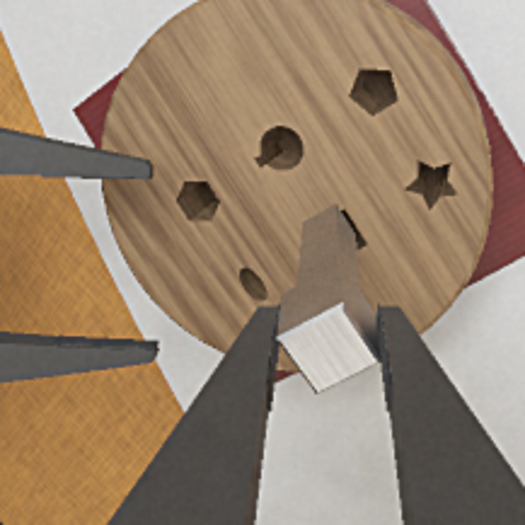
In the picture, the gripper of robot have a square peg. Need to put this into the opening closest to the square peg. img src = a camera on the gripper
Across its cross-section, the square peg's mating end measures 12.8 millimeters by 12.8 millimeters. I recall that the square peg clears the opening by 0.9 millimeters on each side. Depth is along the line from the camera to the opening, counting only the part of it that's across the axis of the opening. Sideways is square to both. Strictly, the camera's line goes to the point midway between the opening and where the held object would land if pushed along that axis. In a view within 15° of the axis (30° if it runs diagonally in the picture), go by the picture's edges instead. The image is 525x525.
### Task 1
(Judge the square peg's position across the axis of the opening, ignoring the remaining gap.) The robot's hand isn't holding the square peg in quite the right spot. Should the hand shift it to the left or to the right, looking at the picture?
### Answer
It should shift it to the right.

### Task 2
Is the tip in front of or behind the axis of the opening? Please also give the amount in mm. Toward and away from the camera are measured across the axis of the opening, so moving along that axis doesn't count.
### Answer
In front, 2 mm

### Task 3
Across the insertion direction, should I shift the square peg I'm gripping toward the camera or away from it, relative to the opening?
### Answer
I should shift it away from the camera.

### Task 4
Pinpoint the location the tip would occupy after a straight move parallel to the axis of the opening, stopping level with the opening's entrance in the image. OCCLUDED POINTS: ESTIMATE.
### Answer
(330, 226)

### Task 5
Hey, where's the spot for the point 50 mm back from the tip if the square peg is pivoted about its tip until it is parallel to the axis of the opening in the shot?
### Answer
(293, 284)

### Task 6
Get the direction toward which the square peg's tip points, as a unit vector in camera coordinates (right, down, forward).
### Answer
[0.00, -0.26, 0.97]

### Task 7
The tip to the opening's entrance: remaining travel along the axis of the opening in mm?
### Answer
2 mm

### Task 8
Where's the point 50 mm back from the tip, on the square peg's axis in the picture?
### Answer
(329, 291)

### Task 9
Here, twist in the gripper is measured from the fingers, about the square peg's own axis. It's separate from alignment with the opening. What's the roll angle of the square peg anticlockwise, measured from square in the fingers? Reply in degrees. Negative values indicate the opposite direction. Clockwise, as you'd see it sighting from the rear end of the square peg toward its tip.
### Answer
31

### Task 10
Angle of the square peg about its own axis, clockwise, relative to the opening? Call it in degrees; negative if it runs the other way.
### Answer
2

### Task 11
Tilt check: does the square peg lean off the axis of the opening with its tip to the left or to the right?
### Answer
Left

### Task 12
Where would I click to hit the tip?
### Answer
(329, 227)

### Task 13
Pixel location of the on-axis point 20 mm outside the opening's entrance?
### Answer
(327, 257)

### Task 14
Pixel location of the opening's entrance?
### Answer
(338, 236)
